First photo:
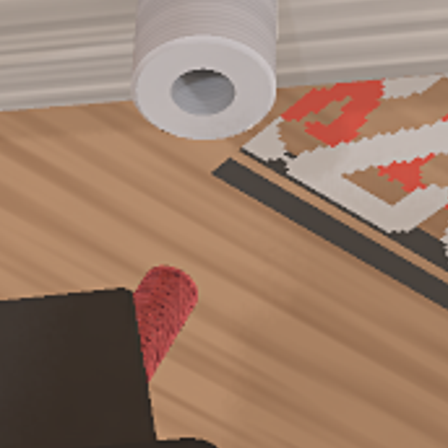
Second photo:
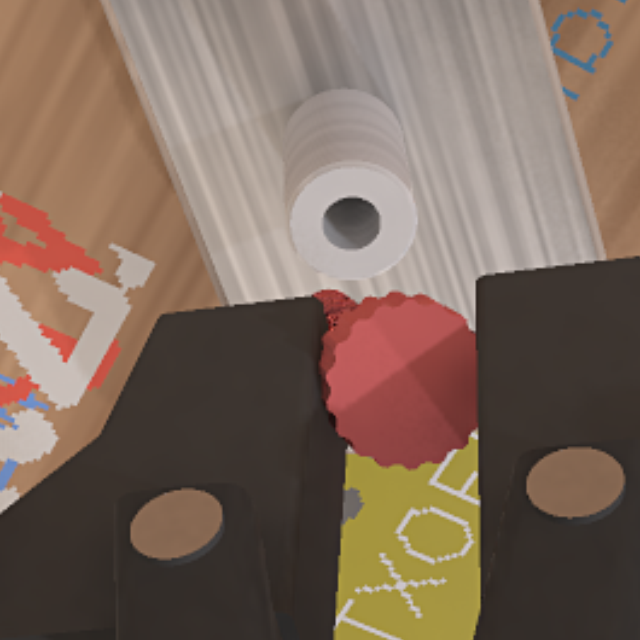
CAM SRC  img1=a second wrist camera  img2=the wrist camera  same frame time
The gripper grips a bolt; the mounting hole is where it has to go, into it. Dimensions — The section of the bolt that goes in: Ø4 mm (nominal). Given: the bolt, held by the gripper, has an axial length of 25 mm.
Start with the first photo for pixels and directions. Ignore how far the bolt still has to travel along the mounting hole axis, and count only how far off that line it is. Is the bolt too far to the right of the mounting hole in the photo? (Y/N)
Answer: N
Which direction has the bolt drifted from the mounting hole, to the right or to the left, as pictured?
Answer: It has drifted to the left.
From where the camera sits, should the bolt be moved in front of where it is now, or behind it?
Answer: in front
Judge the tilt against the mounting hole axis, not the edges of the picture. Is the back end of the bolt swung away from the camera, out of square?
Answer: No
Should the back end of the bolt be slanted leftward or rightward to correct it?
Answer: It should be slanted rightward.
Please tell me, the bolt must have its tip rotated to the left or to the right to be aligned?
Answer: To the left.
